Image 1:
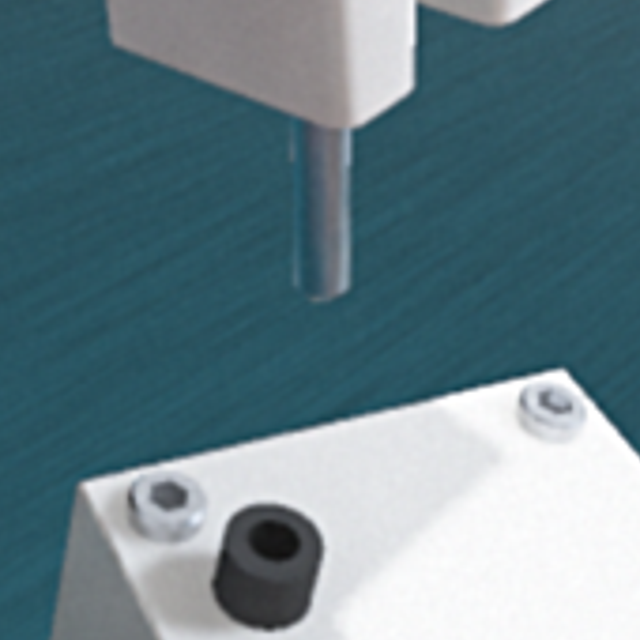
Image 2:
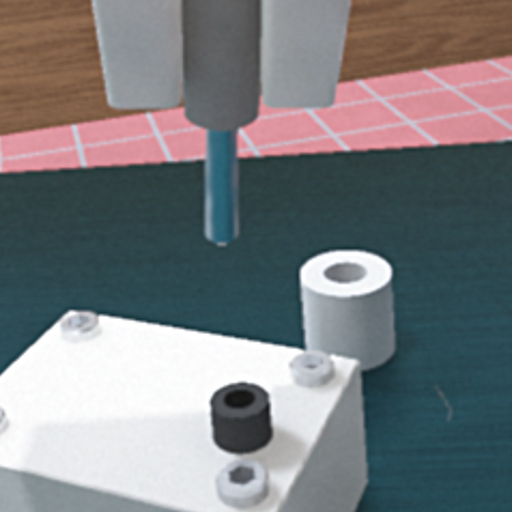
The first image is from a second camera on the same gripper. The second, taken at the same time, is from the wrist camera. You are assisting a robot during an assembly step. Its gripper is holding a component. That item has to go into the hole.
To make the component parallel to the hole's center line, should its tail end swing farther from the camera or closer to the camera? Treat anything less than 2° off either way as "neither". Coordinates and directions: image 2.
farther
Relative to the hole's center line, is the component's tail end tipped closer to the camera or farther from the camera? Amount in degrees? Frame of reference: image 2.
closer, 10.3°
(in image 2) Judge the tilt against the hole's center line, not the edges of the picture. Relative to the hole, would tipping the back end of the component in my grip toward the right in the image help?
No
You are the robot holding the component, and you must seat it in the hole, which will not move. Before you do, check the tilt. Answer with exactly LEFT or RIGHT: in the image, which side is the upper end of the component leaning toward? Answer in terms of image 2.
RIGHT
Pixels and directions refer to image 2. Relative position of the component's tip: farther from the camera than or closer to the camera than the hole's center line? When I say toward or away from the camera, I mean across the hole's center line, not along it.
closer
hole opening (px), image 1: (274, 541)
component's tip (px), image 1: (321, 288)
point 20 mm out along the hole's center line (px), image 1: (322, 340)
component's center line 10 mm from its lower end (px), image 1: (320, 171)
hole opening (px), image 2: (239, 399)
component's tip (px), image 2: (221, 237)
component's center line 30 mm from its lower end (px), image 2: (221, 19)
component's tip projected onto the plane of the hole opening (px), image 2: (237, 405)
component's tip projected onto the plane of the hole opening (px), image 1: (264, 530)
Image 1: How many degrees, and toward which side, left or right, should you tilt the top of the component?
11.2 degrees, right
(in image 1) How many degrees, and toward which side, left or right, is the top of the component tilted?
11.2 degrees, left
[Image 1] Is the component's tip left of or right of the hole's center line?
left
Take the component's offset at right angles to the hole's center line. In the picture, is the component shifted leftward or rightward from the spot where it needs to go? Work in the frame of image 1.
It's shifted leftward.
